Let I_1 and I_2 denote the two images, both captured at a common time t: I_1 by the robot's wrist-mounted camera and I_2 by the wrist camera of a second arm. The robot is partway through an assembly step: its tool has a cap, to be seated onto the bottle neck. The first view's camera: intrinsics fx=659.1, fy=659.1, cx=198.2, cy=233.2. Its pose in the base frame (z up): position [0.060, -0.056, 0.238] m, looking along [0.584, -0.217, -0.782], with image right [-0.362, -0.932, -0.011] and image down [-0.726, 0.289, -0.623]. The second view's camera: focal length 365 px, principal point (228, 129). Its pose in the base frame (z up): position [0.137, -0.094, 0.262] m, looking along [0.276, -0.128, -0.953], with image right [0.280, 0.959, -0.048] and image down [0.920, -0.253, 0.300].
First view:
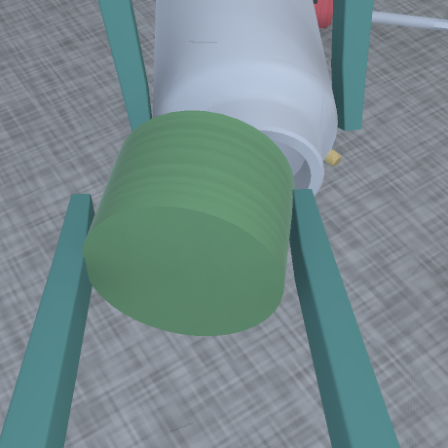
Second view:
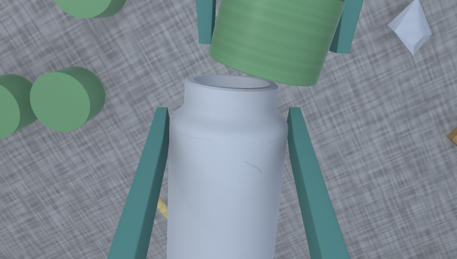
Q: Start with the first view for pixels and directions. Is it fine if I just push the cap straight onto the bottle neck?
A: No. Swing the cap's rear end 11° right and 6° away from the camera, pivoting on its leading end. Shift the cap 11 mm right and 9 mm away from the camera. Then push it straight on.

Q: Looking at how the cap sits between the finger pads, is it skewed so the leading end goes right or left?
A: right
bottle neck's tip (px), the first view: (249, 182)
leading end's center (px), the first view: (204, 182)
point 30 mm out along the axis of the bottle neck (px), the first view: (258, 285)
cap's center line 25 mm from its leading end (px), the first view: (184, 265)
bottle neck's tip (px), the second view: (231, 81)
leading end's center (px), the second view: (262, 66)
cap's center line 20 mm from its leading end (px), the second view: (278, 11)
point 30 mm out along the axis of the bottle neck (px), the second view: (237, 1)
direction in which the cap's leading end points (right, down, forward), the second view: [-0.25, 0.90, 0.35]
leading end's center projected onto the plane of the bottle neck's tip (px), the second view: (260, 86)
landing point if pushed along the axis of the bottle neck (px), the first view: (203, 159)

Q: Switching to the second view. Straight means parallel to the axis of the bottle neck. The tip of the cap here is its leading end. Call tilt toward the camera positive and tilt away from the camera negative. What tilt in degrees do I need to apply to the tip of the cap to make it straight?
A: +5°

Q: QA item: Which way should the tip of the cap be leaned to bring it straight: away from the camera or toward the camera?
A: The tip should be leaned 5° toward the camera.
